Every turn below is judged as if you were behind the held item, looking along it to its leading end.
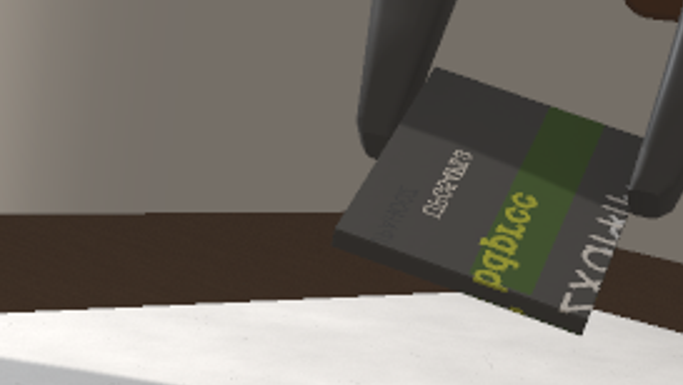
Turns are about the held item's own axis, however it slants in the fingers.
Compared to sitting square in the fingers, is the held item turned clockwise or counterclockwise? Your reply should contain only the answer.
Counterclockwise
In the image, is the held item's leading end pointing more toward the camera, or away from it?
Toward
